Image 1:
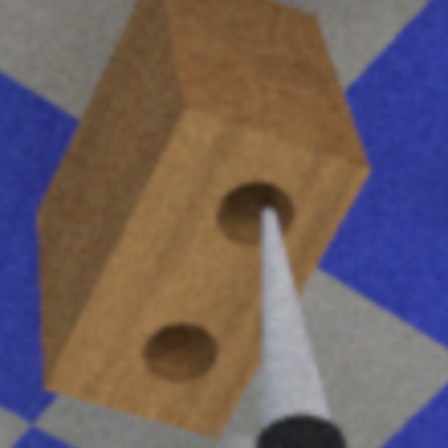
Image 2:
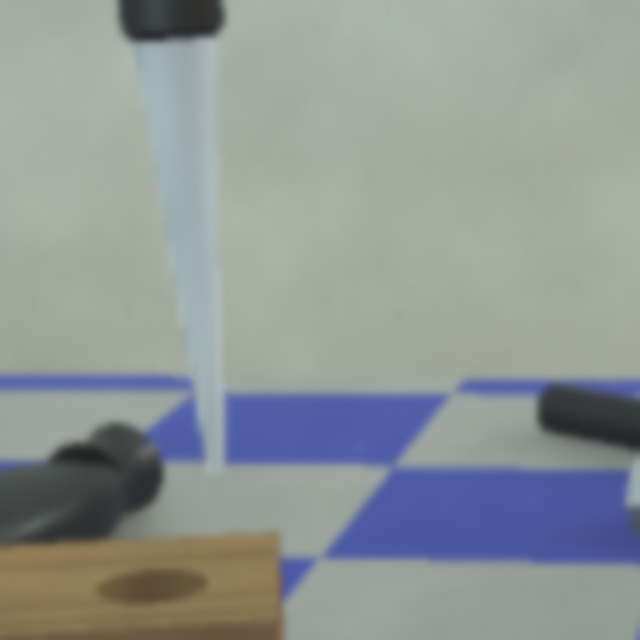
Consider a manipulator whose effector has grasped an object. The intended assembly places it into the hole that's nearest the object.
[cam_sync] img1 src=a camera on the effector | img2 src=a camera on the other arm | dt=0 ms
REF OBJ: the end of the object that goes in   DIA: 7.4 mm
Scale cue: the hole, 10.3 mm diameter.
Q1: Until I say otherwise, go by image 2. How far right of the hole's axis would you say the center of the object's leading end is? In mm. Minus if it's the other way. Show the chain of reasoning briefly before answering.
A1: Leading end at [216, 471], hole at [152, 586]
Gap along the axis ≈ 9.8 mm
Pushed straight in, it lands at [222, 573]
Its miss has a component of 71.0 px right
Scale that way ≈ 10.8 px/mm
Offset = 71.0 / 10.8 = 6.6 mm
=> 6.6
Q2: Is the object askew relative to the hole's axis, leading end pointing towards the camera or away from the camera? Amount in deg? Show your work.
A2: If it were straight, the object would be seen about 75° from end-on
It's seen about 78° from end-on
Its back end leans 78 - 75 = 3° away from the camera, so its leading end points towards the camera
=> towards, 3°
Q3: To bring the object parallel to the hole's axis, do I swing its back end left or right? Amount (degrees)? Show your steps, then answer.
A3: Leading end at [216, 471]
30 mm back along its center line: [184, 147]
If it were straight, that would be at [195, 148]
The difference has a component of 10.7 px left
At about 11.15 px/mm, that's 10.7 / 11.15 = 1.0 mm
Its back end leans asin(1.0 / 30) = 2° that way, so its leading end points right
=> right, 2°
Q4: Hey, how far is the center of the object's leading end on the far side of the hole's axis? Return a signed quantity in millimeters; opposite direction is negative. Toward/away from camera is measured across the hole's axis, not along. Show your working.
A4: Image 2: leading end at [216, 471], hole at [152, 586]
Image 1: leading end at [268, 214], hole at [255, 214]
Let g be the gap along the axis, d the offset away from image 2's camera, and s the offset to the right in image 2
s ≈ 6.6 mm
In image 2 it looks 10.0 mm out along the axis: 0.95 g + 0.3 d = 10.0
In image 1 it looks 1.7 mm across the axis (right is positive): -0.85 d + 0.53 s = 1.7
Solving: g = 9.9 mm, d = 2.1 mm
=> 2.1
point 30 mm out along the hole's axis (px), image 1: [291, 366]
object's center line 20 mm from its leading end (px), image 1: [282, 319]
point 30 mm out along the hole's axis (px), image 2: [129, 265]
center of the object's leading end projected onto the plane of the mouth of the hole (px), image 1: [258, 170]
